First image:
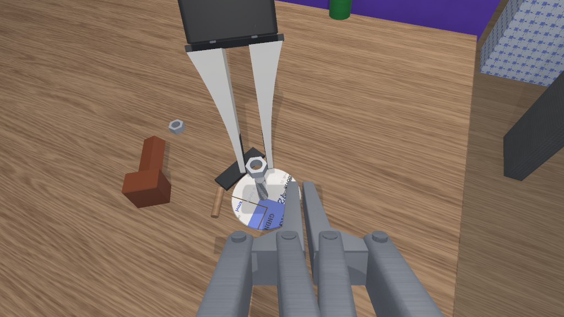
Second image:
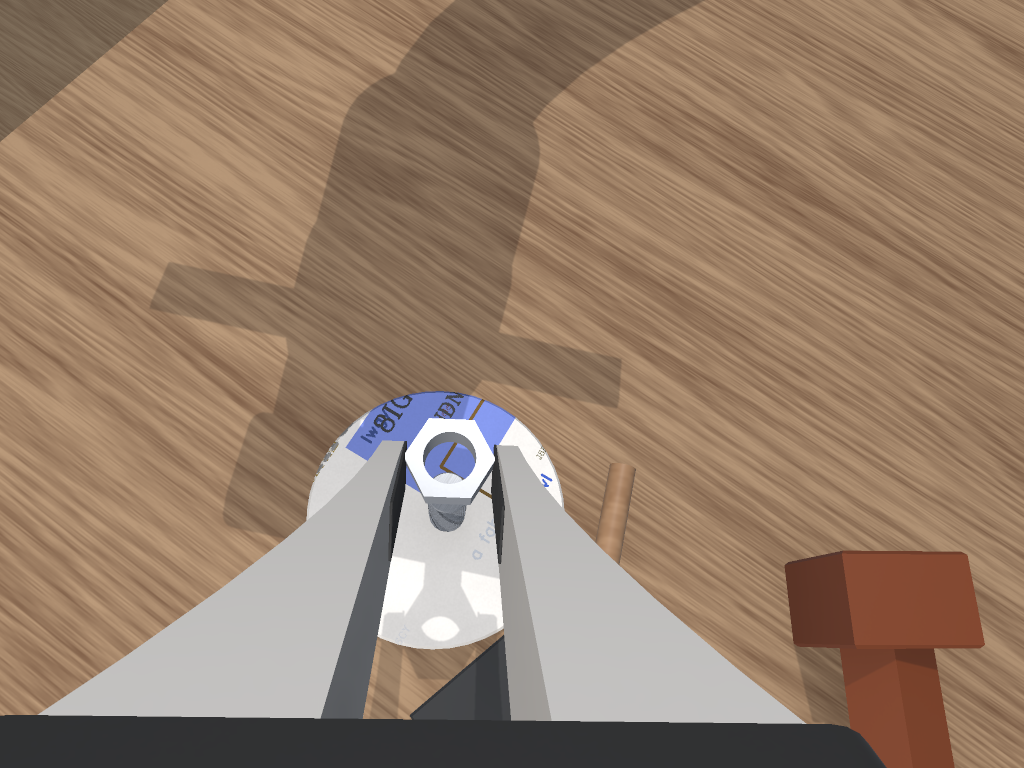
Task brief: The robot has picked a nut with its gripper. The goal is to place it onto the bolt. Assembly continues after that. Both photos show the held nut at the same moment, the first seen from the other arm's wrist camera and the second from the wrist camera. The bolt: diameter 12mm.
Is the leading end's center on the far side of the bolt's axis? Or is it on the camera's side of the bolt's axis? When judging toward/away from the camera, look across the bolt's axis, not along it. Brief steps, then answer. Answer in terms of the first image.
Leading end at (257, 170), bolt at (259, 178)
Gap along the axis ≈ 21.1 mm
Pushed straight on, it lands at (259, 181)
Its miss has a component of 2.1 px towards the camera
Scale that way ≈ 0.76 px/mm
Offset = 2.1 / 0.76 = 2.8 mm
Final answer: camera's side
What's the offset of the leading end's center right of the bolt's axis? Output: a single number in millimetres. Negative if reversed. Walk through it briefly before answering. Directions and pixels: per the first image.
Leading end at (257, 170), bolt at (259, 178)
Gap along the axis ≈ 21.1 mm
Pushed straight on, it lands at (259, 181)
Its miss has a component of 0.7 px left
Scale that way ≈ 0.91 px/mm
Offset = 0.7 / 0.91 = 0.8 mm
Final answer: -0.8
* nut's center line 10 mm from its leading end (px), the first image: (256, 164)
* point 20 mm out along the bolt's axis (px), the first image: (257, 168)
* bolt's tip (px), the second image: (447, 492)
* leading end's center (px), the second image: (450, 466)
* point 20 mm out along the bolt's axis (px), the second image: (447, 478)
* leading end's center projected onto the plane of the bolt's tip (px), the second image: (449, 482)
